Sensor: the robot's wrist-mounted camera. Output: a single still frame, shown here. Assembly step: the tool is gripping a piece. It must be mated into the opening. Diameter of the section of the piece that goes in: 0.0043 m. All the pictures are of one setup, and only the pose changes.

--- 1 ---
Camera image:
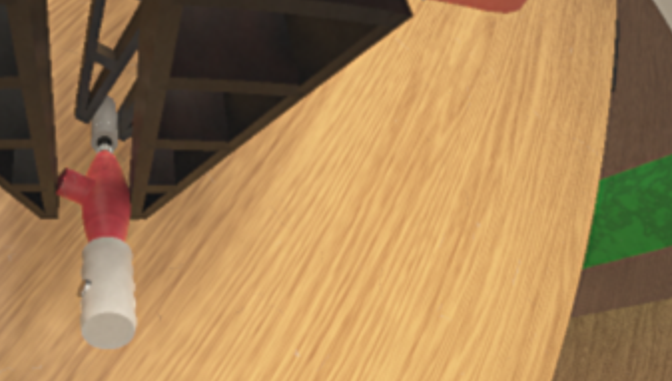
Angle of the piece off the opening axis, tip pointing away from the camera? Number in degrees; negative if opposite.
0
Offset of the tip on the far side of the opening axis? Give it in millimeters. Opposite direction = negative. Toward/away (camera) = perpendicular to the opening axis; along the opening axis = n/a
0.0
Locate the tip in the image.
(104, 150)
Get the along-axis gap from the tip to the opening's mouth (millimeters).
4.6 mm

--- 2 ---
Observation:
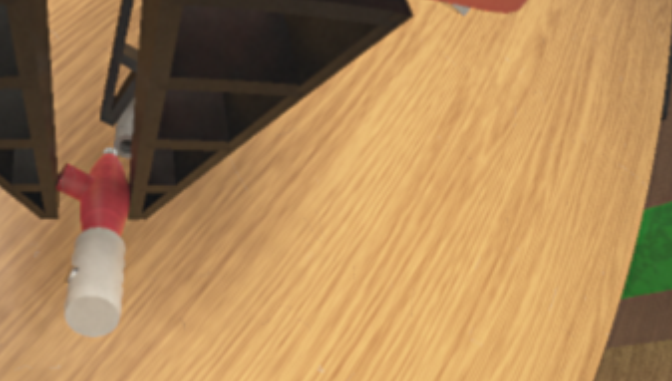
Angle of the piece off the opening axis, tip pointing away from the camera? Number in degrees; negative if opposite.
4
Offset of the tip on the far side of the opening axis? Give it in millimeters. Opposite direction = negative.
2.3
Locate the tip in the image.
(110, 154)
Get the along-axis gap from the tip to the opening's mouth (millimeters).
1.4 mm

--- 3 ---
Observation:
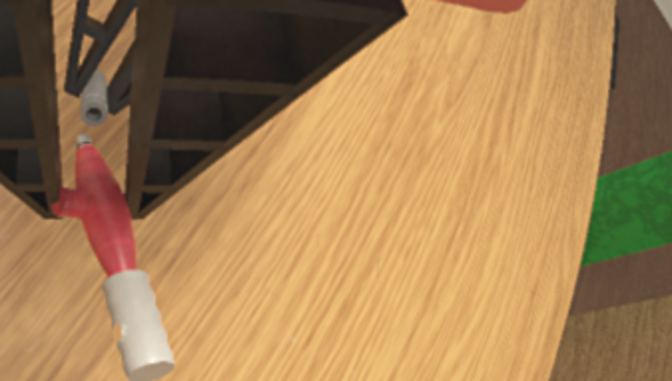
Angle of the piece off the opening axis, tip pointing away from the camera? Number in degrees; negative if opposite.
-17
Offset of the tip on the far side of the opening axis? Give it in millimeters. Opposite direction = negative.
2.2
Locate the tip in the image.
(82, 139)
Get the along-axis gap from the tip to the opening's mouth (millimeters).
10.6 mm

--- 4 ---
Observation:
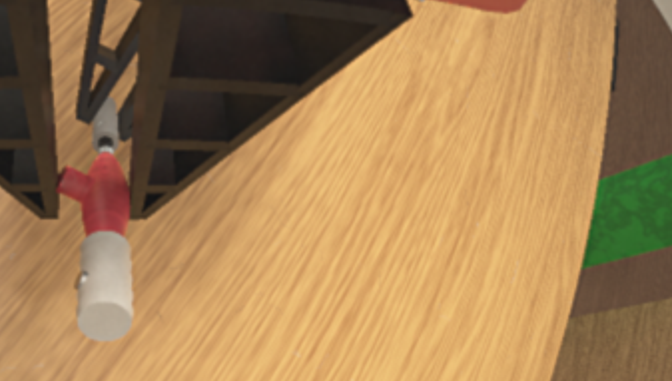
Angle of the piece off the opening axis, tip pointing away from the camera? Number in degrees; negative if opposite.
3
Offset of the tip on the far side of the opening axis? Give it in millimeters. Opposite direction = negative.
0.0
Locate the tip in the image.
(105, 153)
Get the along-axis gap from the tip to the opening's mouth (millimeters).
5.7 mm

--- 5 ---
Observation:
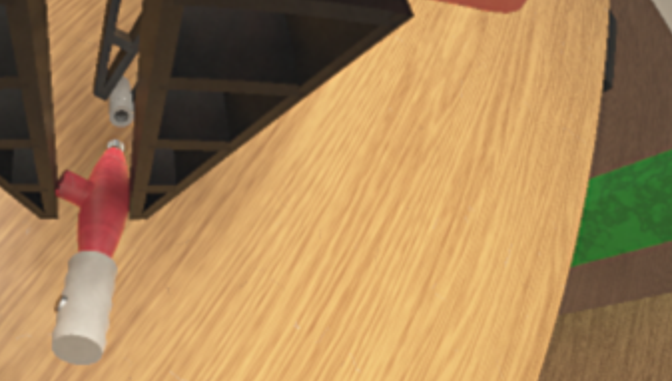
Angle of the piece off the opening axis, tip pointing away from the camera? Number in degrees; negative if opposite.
-6
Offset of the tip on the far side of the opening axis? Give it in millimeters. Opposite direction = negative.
-4.7
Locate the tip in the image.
(116, 145)
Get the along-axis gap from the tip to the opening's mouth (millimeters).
26.8 mm

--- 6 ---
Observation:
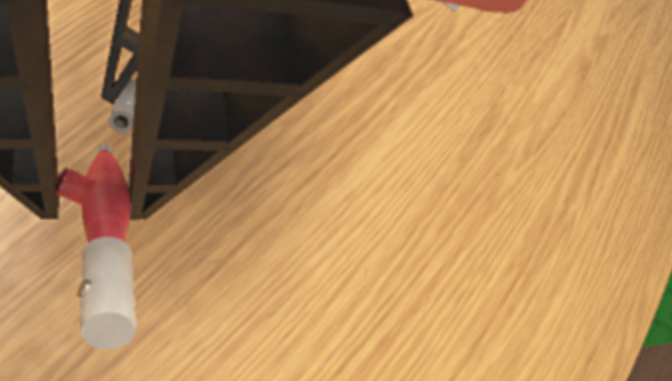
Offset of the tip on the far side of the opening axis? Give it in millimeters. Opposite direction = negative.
0.8
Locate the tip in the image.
(104, 150)
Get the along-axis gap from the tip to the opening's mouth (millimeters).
17.5 mm

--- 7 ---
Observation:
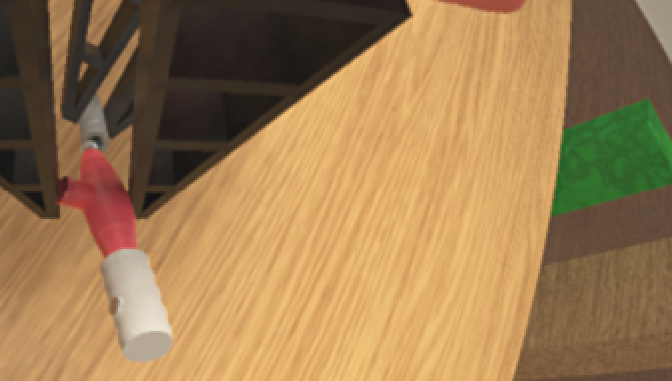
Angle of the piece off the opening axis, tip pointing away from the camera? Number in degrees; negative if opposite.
-4
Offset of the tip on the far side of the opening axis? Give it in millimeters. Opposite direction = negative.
-2.2
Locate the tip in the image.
(88, 146)
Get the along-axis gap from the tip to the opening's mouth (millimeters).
4.9 mm

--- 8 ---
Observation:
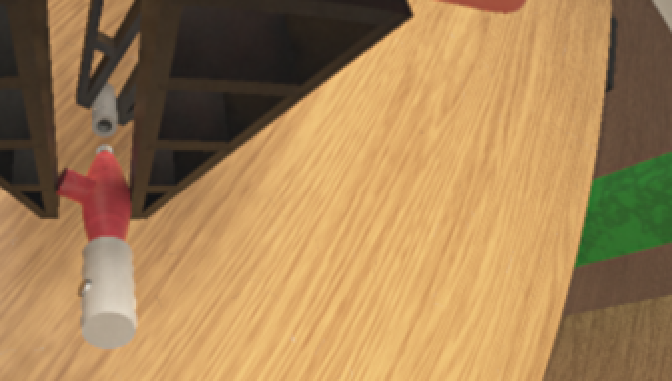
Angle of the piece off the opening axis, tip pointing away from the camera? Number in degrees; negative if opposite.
0
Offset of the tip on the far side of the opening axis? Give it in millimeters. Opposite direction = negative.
-0.1
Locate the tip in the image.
(104, 150)
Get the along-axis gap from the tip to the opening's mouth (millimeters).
14.9 mm
